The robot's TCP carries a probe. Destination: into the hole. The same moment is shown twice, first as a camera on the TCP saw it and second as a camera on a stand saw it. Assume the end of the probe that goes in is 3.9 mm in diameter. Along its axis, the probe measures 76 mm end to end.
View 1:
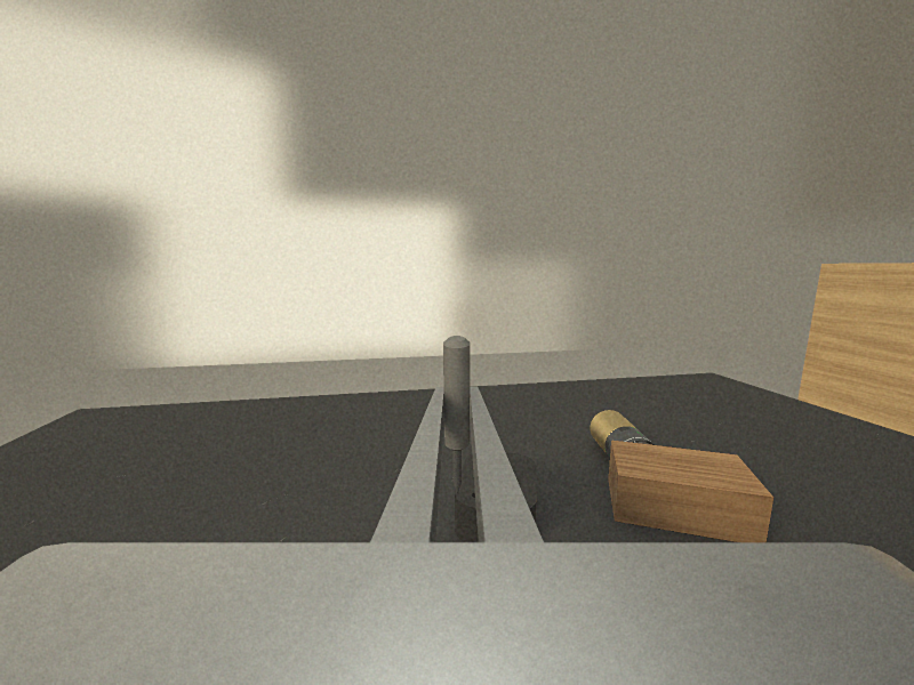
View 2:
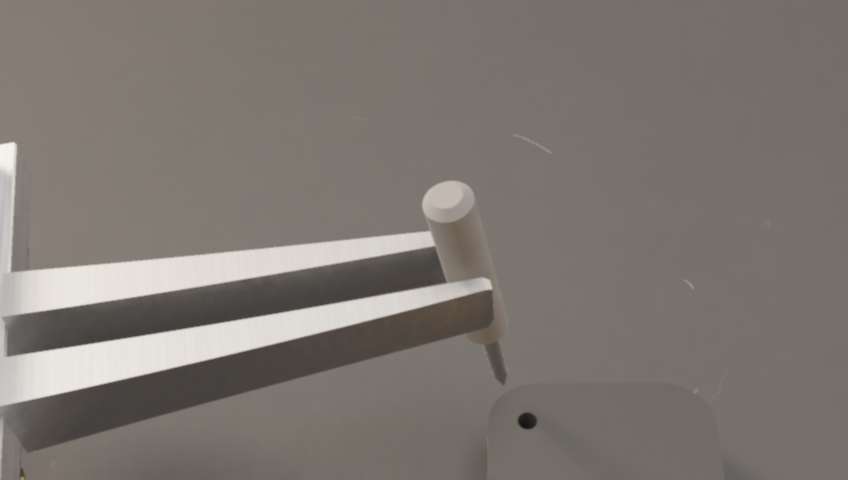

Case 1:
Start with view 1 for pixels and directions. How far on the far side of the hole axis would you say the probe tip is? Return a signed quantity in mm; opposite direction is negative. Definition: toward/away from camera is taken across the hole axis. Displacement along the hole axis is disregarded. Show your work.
View 1: tip at [457, 492], hole at [476, 495]
View 2: tip at [503, 384], hole at [527, 420]
Let g be the gap along the axis, d the offset away from view 1's camera, and s the offset to the right in view 1
s ≈ -9.1 mm
In view 1 it looks 0.8 mm out along the axis: 0.85 g + 0.53 d + 0.01 s = 0.8
In view 2 it looks -6.5 mm across the axis (right is positive): 0.97 d + 0.24 s = -6.5
Solving: g = 3.8 mm, d = -4.4 mm
Answer: -4.4

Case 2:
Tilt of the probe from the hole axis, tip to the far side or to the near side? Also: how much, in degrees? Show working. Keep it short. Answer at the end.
If it were straight, the probe would be seen about 58° from end-on
It's seen about 48° from end-on
Its back end leans 58 - 48 = 10° to the near side, so its tip points to the far side
Answer: Far side, 10 degrees

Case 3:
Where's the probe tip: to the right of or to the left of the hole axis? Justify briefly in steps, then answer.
Tip at [457, 492], hole at [476, 495]
Gap along the axis ≈ 3.9 mm
Pushed straight in, it lands at [457, 500]
Its miss has a component of 19.3 px left
Scale that way ≈ 2.13 px/mm
Offset = 19.3 / 2.13 = 9.1 mm
Answer: Left
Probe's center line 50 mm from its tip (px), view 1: [456, 397]
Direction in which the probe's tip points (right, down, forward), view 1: [0.00, 0.93, 0.36]
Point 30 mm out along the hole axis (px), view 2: [531, 354]
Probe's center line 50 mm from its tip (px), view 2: [468, 269]
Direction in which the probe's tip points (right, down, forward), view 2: [0.20, 0.59, 0.78]
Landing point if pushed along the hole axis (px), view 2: [503, 392]

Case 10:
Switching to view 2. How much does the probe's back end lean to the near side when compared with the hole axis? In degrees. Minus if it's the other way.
2

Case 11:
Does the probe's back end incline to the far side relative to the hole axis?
No

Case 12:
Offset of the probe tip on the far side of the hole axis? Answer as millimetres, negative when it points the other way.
7.8

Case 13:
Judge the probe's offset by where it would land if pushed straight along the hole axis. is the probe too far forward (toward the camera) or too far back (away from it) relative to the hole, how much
too far back, 7.8 mm

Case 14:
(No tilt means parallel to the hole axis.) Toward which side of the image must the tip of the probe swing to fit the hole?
Left

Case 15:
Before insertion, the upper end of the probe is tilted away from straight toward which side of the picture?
Left
